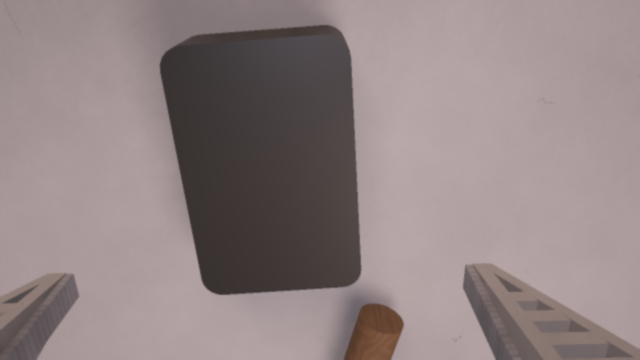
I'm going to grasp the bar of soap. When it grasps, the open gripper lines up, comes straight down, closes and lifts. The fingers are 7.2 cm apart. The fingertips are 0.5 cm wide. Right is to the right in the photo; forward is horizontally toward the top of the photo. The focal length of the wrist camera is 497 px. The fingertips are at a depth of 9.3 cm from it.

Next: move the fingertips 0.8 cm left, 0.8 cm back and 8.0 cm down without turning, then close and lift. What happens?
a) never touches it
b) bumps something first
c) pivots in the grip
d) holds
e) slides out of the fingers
d

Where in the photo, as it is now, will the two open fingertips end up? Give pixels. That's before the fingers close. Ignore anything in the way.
(164, 166) and (374, 161)
